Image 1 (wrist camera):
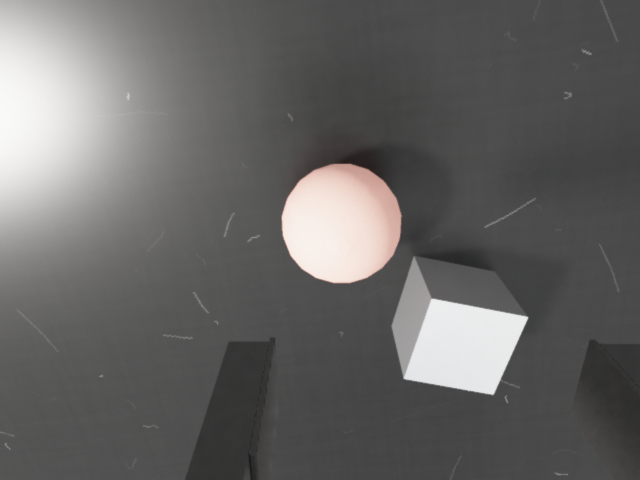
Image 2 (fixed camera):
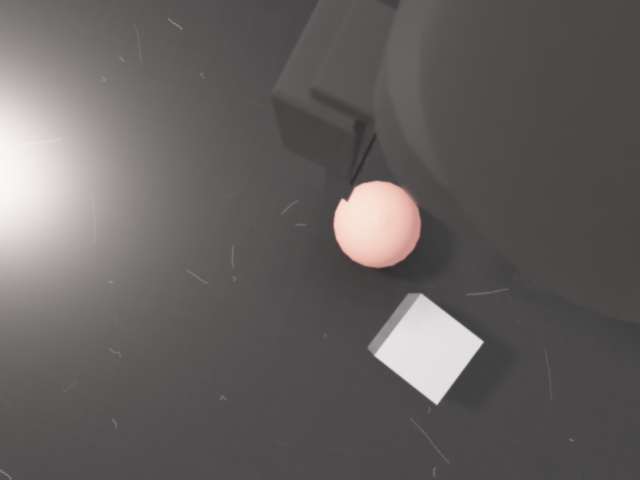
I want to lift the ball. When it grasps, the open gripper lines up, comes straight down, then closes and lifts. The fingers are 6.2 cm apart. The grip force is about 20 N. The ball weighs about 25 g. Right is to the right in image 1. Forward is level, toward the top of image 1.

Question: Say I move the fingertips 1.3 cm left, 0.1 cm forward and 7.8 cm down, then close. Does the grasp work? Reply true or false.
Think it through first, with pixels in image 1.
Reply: Open fingertips: (261, 230) and (434, 231)
Their height above the table: 2.6 cm
Way in: clear.
The fingers overlap it by 1.7 cm from their tips.
Width at the pads: 4.0 cm
Once gripped, the pads press on it about 10° from head-on.
Weight: about 25 g
Center of mass: (341, 223), 0.1 cm horizontally from the middle of where it's gripped
The pads can hold that.
Answer: true

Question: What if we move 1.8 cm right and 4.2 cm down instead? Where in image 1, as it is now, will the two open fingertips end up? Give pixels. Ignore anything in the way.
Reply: (353, 279) and (569, 280)

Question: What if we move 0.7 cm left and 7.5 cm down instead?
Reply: (277, 235) and (454, 236)
